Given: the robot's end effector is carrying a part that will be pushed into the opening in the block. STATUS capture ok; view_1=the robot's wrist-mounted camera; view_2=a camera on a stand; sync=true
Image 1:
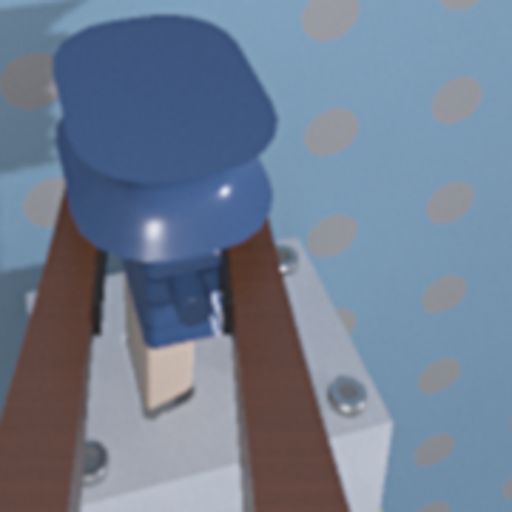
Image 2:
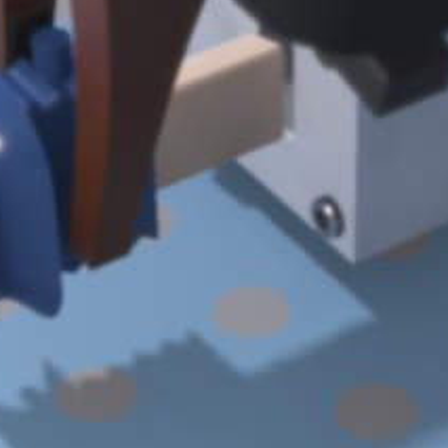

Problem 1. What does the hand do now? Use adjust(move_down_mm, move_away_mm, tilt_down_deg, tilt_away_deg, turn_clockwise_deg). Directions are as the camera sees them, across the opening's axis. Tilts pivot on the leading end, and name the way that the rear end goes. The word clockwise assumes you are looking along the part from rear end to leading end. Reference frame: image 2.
adjust(-0.2, 0.0, 0, 0, 0)

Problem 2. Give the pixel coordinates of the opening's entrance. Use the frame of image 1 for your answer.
(159, 368)

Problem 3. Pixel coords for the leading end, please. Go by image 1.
(158, 362)

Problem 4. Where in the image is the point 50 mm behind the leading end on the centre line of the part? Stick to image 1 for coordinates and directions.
(159, 126)

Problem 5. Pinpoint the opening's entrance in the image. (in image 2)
(275, 76)

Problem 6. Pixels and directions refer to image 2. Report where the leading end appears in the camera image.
(268, 80)

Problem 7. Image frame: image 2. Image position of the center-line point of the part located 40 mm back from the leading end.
(29, 175)

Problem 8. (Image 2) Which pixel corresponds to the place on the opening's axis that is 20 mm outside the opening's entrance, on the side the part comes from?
(159, 123)

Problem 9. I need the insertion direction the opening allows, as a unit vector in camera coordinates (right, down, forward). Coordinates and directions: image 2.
[0.83, -0.40, 0.39]

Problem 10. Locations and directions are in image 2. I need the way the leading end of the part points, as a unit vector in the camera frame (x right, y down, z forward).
[0.83, -0.40, 0.39]

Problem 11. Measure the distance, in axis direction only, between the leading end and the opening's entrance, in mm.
1 mm

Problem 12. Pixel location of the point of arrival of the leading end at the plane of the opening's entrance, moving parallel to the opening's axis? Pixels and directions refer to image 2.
(275, 77)

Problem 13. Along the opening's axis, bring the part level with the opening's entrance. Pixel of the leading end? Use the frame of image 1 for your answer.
(158, 368)
